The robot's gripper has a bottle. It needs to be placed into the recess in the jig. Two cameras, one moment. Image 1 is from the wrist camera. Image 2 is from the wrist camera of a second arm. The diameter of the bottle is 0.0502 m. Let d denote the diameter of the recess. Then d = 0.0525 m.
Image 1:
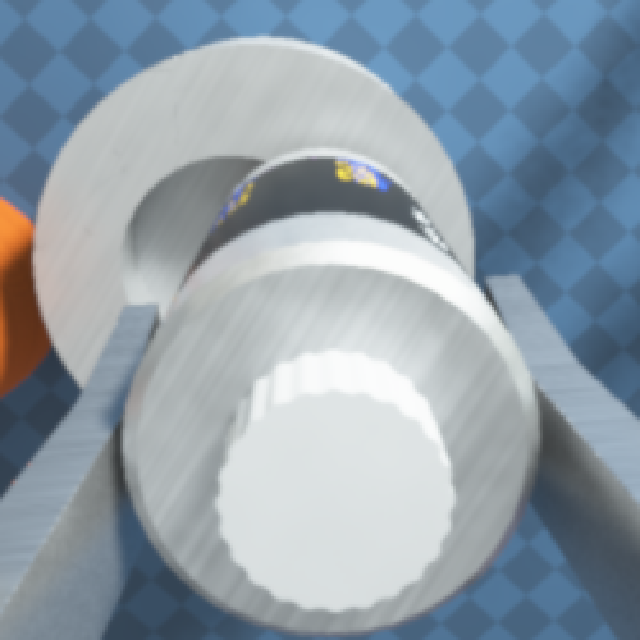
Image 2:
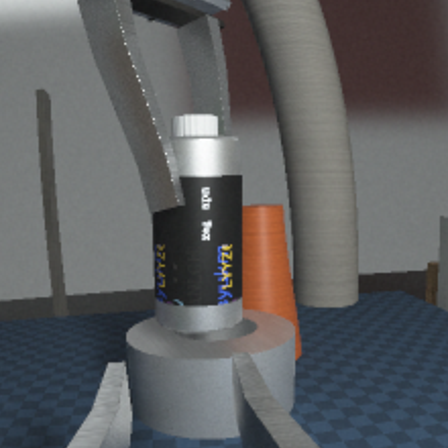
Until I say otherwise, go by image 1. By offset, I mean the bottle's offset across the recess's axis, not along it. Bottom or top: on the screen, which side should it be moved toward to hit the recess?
bottom
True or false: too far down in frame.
False
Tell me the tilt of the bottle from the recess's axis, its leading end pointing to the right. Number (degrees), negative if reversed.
0
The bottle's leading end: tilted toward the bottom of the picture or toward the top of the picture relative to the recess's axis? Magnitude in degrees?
Down, 2°
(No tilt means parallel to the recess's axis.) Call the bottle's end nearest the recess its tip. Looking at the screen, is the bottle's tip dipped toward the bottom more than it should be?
Yes
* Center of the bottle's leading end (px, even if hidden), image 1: [321, 257]
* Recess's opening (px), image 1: [232, 264]
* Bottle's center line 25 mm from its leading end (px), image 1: [323, 285]
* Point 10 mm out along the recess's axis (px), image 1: [228, 276]
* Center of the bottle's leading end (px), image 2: [199, 320]
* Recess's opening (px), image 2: [215, 327]
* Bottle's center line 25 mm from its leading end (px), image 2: [198, 278]
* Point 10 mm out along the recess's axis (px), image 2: [215, 311]
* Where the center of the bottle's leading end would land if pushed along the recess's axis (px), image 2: [200, 337]
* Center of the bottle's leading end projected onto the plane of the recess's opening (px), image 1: [320, 246]
